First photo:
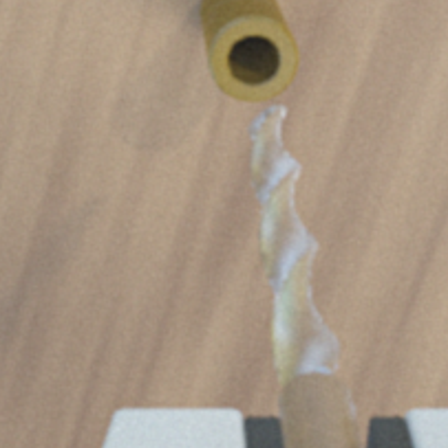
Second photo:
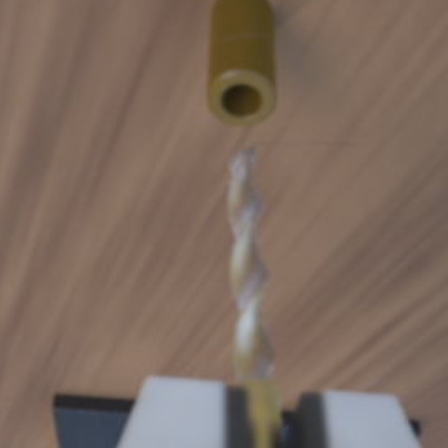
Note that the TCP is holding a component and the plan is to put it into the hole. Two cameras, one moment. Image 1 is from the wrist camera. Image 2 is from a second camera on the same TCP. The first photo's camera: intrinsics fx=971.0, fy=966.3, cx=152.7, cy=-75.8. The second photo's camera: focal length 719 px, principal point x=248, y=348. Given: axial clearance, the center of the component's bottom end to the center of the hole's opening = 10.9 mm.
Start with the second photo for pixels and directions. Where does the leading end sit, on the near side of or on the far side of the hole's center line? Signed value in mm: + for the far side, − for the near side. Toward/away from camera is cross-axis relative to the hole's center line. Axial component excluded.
-1.5
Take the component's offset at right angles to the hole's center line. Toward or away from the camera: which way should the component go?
Away from the camera
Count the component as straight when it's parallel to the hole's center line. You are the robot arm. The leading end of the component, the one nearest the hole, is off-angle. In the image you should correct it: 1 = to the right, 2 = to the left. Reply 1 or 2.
1
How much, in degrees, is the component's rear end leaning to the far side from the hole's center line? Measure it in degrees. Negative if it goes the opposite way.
-5
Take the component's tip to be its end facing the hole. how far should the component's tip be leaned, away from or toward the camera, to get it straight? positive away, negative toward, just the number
-5°
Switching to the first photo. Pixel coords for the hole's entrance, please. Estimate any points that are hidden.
x=253, y=60
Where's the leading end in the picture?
x=266, y=120
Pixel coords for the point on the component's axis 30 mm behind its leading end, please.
x=310, y=378
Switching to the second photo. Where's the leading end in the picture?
x=242, y=155
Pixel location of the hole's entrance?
x=241, y=101
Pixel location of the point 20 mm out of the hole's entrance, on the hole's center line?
x=240, y=225
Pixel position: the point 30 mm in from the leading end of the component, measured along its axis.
x=255, y=373
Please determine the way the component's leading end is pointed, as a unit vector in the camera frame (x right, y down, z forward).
[-0.04, -0.81, 0.59]
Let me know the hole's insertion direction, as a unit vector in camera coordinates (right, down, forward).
[0.00, -0.86, 0.52]
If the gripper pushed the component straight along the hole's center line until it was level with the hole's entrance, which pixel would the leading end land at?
x=243, y=91
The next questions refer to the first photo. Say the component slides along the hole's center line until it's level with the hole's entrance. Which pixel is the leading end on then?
x=253, y=75
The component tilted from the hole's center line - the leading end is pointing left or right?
right
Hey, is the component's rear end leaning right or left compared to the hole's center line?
left
